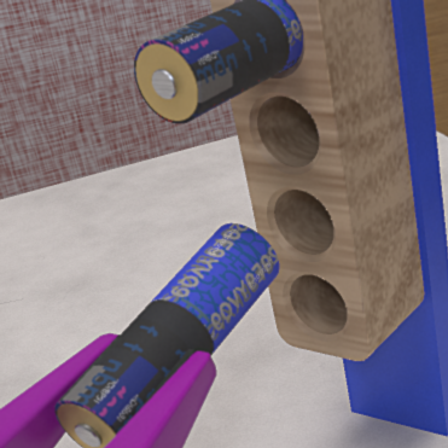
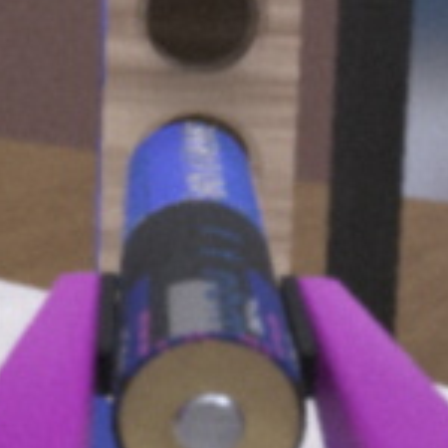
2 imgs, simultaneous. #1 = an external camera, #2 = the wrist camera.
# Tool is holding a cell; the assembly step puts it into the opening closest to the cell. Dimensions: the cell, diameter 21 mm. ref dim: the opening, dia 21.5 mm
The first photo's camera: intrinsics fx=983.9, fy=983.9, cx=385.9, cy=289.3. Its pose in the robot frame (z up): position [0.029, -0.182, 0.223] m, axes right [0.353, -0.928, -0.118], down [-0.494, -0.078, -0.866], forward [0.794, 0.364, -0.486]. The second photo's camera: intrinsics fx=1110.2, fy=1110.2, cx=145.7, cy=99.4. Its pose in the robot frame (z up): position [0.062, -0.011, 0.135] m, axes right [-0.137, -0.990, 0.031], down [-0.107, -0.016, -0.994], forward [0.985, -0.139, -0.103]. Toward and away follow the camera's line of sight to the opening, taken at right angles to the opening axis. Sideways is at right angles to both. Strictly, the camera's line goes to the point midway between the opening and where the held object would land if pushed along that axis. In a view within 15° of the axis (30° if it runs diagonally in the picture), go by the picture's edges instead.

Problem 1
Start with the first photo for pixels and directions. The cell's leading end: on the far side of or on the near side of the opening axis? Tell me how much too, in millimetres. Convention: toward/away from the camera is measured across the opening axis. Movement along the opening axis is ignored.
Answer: Far side, 0.4 mm

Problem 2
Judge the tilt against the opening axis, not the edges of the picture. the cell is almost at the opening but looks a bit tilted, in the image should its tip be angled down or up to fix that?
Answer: its tip should be angled down.

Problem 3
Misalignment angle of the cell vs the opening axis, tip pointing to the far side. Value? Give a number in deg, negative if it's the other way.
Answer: -5

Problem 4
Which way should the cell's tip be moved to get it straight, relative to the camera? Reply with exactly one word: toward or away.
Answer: away

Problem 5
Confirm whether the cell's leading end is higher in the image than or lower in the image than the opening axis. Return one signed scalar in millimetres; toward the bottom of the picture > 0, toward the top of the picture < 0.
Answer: -2.8

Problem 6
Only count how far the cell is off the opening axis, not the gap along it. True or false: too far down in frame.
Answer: False

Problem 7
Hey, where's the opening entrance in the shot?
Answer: [300, 225]

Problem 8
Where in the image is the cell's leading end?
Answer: [248, 252]

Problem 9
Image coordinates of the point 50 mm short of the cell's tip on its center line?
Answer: [141, 374]

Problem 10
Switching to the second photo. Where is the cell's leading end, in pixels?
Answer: [187, 182]

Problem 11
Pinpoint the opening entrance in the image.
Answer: [196, 171]

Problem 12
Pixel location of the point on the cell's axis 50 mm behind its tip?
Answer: [201, 329]

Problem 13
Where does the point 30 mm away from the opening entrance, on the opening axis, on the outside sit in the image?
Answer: [200, 203]

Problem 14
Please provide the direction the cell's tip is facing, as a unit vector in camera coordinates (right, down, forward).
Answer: [0.00, -0.29, 0.96]

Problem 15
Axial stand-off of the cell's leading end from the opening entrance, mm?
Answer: 22.9 mm

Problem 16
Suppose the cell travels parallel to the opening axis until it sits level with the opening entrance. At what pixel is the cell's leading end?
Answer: [185, 160]

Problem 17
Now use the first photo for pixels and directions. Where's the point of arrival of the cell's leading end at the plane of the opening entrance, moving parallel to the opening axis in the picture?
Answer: [294, 218]

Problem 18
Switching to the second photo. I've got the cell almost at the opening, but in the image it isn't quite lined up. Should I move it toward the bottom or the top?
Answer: bottom

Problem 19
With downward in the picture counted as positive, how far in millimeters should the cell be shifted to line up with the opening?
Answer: +2.1 mm

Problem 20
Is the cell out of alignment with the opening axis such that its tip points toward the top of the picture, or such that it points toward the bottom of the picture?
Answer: Up

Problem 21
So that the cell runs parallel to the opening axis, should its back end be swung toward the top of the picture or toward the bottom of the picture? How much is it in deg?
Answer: Up, 11 degrees
